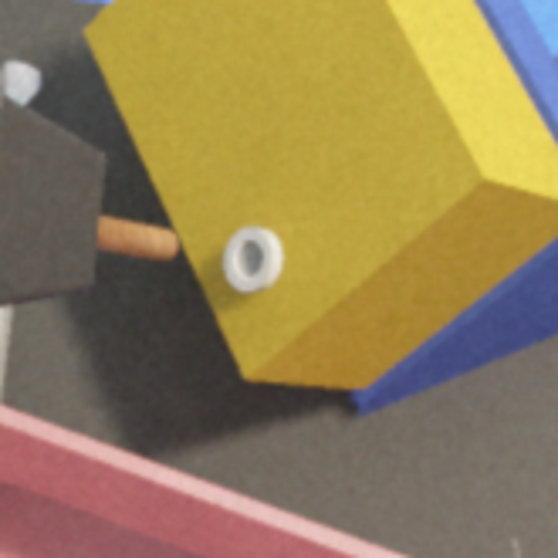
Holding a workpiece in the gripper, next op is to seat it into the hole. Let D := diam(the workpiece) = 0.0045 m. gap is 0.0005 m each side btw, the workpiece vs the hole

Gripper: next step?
Swing the workpiece's tail end 6° away from the viewer, pivoting on its tip. Then push it straight in.
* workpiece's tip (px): (165, 245)
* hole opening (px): (248, 259)
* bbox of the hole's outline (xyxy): [235, 241, 261, 277]
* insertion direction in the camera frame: [0.61, 0.03, 0.79]
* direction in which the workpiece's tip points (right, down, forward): [0.52, 0.02, 0.85]
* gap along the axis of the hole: 19.0 mm
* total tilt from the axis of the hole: 6°
